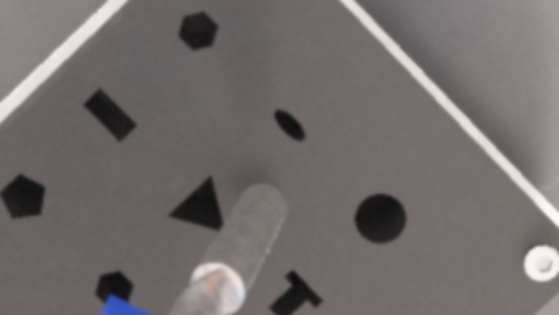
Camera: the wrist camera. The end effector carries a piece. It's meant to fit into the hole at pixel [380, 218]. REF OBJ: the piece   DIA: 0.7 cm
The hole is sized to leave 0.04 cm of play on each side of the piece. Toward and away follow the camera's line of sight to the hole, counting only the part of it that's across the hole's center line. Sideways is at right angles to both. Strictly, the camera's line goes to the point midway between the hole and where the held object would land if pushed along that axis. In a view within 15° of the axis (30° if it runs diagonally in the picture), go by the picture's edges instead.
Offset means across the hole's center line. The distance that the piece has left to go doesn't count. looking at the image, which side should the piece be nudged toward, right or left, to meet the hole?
right
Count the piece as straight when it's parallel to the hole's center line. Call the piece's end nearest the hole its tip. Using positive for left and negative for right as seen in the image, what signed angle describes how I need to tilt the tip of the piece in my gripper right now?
18°
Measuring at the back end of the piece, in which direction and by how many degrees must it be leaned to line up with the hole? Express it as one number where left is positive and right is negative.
-18°
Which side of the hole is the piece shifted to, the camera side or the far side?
The camera side, 10.7 mm.
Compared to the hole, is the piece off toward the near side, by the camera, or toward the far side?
Toward the near side, 10.7 mm.
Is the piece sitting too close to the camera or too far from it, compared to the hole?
Too close
